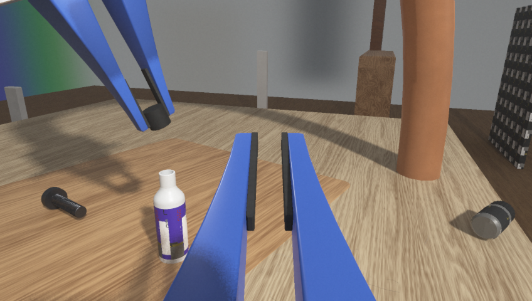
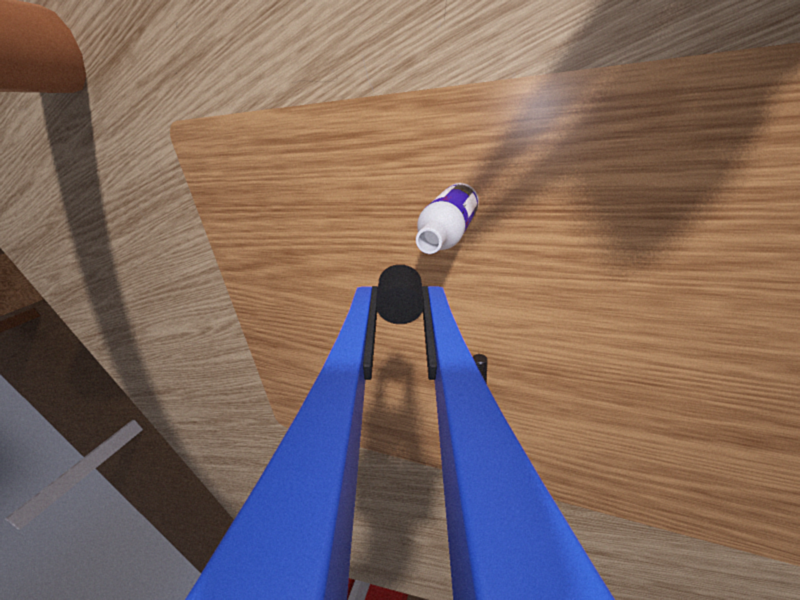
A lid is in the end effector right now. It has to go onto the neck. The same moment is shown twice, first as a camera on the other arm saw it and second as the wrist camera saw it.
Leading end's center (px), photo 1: (161, 125)
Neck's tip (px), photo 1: (166, 172)
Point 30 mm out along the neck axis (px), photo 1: (163, 135)
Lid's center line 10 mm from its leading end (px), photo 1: (155, 114)
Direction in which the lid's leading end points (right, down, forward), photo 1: [0.30, 0.84, 0.45]
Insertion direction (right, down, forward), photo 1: [-0.01, 0.95, 0.31]
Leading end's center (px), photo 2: (399, 282)
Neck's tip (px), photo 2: (428, 241)
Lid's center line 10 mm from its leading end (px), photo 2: (399, 298)
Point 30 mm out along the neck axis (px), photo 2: (407, 266)
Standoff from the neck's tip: 37.1 mm
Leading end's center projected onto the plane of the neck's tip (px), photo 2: (426, 248)
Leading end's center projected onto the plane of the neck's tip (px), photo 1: (165, 171)
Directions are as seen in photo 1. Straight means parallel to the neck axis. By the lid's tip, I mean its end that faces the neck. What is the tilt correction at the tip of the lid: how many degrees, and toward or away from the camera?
4° toward the camera
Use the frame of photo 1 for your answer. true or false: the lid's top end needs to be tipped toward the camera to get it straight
false
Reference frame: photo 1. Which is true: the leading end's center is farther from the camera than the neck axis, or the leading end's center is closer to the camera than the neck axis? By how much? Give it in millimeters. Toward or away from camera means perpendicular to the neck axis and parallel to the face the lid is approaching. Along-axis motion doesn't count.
3.4 mm farther
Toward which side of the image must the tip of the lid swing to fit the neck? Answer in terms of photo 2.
Right
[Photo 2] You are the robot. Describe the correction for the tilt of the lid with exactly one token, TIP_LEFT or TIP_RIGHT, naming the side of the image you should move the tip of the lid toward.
TIP_RIGHT
